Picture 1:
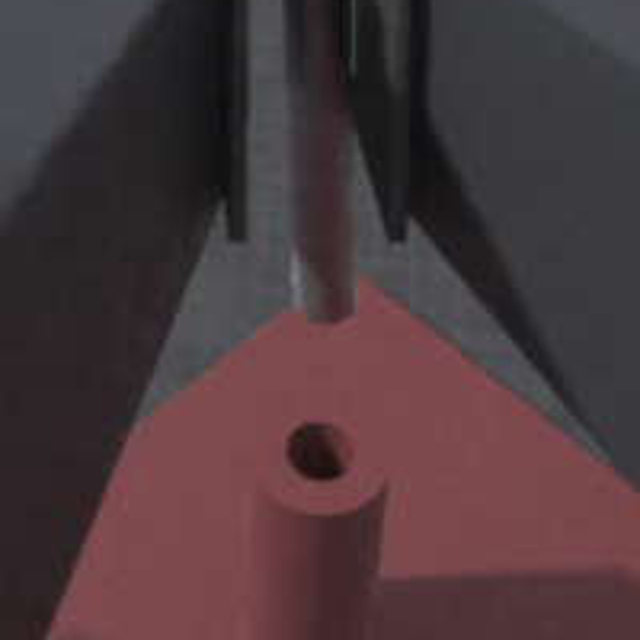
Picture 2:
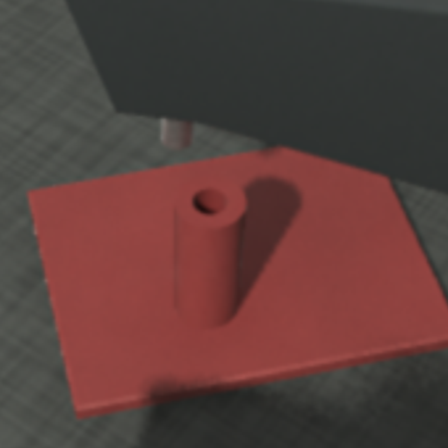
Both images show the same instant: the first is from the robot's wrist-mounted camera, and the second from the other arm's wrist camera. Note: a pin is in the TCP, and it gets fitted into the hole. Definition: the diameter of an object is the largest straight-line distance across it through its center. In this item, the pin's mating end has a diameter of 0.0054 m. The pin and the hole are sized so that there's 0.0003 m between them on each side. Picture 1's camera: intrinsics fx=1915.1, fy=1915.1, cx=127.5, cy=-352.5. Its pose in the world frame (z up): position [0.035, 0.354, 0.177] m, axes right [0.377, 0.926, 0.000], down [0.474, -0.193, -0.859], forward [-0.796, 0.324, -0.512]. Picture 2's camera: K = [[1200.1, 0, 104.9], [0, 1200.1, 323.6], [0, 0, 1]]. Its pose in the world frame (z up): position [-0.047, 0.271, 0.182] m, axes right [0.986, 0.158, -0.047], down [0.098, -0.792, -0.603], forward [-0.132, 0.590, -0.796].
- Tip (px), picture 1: (325, 303)
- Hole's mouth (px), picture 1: (319, 451)
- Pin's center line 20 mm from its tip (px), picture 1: (320, 135)
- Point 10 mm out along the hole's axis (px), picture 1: (326, 374)
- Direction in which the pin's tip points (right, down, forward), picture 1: [0.07, 0.86, 0.51]
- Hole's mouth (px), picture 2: (209, 201)
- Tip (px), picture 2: (177, 139)
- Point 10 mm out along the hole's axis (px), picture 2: (211, 159)
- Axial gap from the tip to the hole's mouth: 11 mm
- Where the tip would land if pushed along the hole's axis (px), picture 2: (177, 186)
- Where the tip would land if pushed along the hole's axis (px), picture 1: (318, 388)

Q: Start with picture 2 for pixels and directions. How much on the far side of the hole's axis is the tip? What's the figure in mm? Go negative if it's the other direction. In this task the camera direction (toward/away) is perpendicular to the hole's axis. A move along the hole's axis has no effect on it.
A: 3

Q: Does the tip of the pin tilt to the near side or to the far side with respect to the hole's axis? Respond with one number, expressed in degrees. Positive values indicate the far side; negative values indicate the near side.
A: 4

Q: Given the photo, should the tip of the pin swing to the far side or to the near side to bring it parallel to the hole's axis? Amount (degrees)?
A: 4° to the near side

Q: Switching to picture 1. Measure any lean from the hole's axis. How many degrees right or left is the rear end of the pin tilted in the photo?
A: 4° left.

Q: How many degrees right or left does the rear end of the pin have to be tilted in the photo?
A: 4° right.

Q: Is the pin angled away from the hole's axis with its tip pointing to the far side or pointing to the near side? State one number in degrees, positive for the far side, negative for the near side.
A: 1
